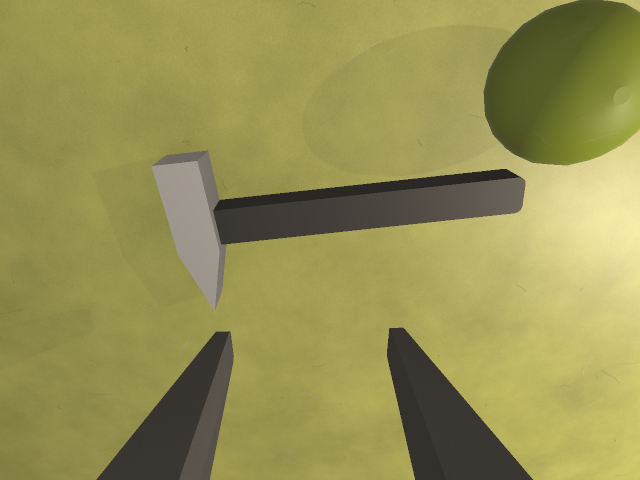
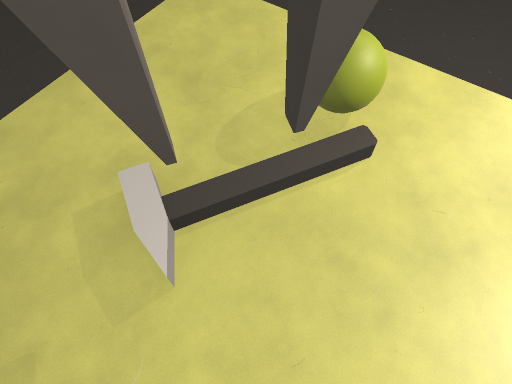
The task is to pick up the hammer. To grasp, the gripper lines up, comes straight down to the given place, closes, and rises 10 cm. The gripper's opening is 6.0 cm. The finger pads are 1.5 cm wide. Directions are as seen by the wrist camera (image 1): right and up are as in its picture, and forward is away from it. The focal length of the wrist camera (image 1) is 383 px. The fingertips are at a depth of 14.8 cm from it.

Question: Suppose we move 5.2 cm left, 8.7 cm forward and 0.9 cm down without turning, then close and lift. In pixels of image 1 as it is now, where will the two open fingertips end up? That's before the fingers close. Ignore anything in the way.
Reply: (180, 320) and (278, 318)

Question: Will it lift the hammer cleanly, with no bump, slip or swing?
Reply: No

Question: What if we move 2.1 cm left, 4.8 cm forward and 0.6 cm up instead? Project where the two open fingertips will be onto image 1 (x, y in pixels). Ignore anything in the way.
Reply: (212, 306) and (330, 304)

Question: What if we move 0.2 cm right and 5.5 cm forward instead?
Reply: (259, 315) and (372, 313)

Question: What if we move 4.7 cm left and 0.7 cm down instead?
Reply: (108, 363) and (265, 359)

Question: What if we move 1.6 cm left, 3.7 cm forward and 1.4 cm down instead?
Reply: (216, 351) and (341, 349)
